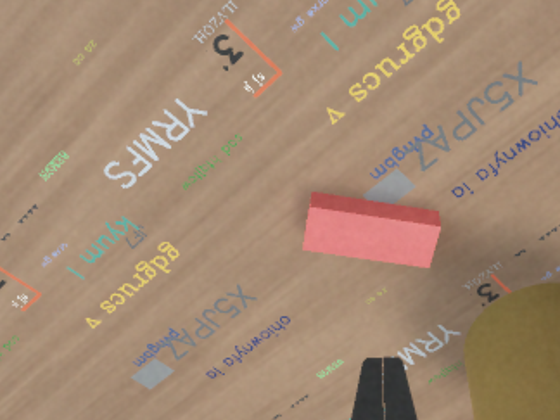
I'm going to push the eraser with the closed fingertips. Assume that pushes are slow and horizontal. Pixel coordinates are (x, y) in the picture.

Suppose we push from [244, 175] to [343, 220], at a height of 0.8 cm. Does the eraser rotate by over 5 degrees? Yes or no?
No

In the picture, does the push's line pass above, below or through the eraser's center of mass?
Through it

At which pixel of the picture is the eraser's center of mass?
[371, 230]
